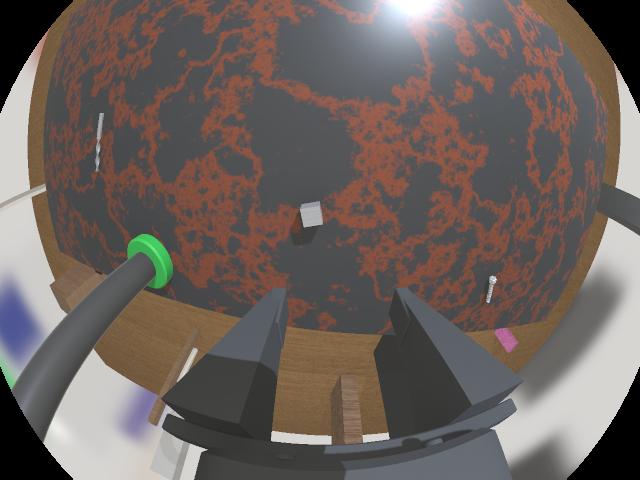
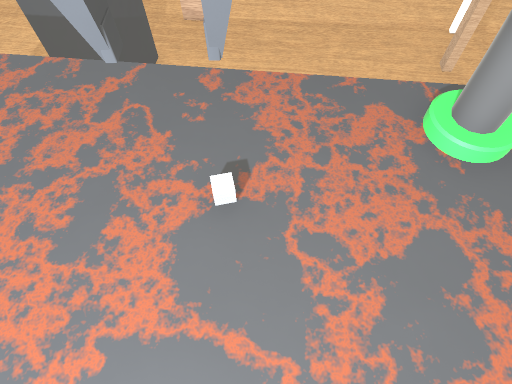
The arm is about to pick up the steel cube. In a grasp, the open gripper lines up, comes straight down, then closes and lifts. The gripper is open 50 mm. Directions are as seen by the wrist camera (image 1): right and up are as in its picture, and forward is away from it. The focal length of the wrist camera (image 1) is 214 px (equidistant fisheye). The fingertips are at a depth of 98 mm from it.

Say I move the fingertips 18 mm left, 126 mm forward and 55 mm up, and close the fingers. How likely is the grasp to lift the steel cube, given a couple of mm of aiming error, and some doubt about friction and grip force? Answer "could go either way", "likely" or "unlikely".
likely

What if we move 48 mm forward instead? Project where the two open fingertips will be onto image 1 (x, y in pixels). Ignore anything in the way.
(298, 282) and (369, 282)

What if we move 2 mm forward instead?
(288, 300) and (390, 300)

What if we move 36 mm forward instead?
(296, 286) and (373, 286)

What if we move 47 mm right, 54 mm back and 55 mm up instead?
(443, 138) and (543, 170)
